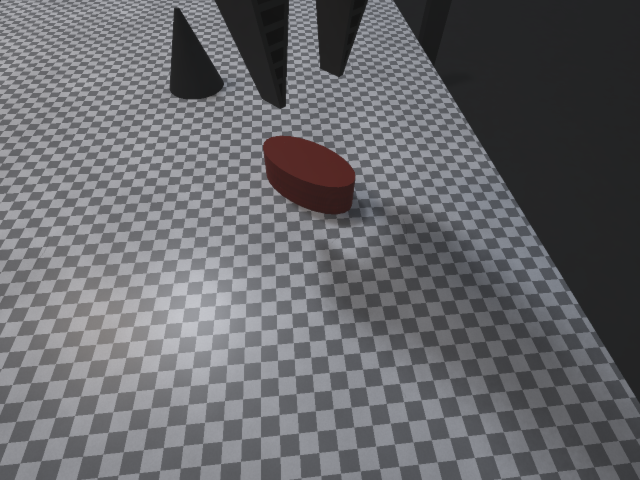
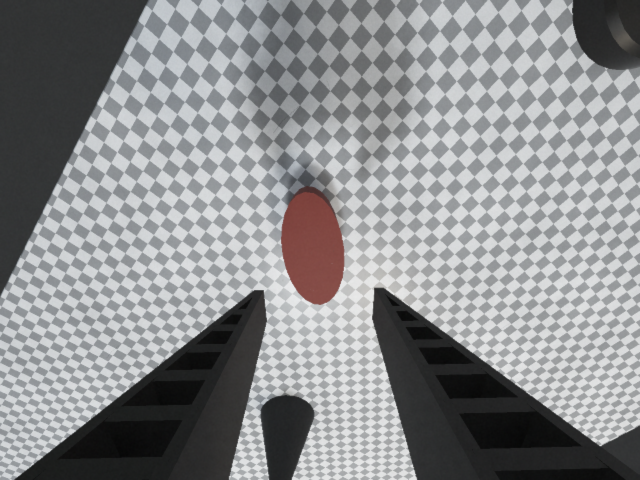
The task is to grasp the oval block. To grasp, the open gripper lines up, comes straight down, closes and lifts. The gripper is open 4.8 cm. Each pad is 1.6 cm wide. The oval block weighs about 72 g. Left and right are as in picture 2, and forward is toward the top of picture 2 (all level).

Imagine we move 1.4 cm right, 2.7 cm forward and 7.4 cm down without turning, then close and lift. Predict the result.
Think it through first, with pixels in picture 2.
Open fingertips: (303, 209) and (372, 207)
Their height above the table: 1.6 cm
Way in: a finger hits the oval block at (303, 225).
Answer: A finger hits the oval block on the way in.

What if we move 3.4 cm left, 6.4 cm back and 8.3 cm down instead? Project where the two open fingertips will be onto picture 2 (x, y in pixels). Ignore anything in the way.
(250, 311) and (306, 310)

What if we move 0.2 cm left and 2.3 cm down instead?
(270, 280) and (360, 278)

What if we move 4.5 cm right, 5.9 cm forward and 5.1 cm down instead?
(356, 162) and (441, 161)

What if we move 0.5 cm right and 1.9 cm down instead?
(282, 283) and (374, 281)

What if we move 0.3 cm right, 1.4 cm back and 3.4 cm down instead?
(283, 291) and (363, 289)

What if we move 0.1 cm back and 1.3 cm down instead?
(270, 291) and (366, 289)

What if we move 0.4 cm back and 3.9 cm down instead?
(278, 272) and (358, 270)

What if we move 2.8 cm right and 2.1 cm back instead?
(328, 341) and (429, 339)
